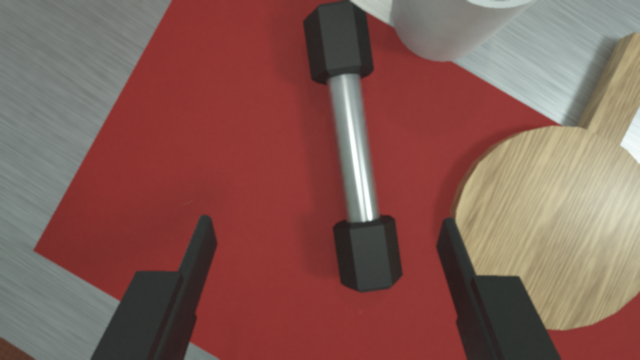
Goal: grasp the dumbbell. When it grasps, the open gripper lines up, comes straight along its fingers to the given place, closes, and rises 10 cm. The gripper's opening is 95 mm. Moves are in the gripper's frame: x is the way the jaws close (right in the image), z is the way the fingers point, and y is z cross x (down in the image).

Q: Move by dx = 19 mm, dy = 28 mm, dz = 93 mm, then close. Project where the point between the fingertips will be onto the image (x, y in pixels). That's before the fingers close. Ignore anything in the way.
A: (355, 162)

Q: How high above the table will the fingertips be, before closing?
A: 34 mm

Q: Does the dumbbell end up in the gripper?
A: No

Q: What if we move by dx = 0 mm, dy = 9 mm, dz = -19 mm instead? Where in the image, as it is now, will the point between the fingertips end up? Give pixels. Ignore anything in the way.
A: (325, 279)

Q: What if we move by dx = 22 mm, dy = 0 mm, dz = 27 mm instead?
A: (372, 192)

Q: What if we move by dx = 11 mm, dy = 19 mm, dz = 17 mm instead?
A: (348, 234)

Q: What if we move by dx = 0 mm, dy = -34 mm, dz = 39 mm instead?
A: (327, 115)

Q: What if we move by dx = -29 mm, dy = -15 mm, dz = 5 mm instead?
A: (255, 195)

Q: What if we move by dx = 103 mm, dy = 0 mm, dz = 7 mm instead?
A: (562, 221)

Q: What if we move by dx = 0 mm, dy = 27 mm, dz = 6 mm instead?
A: (326, 261)
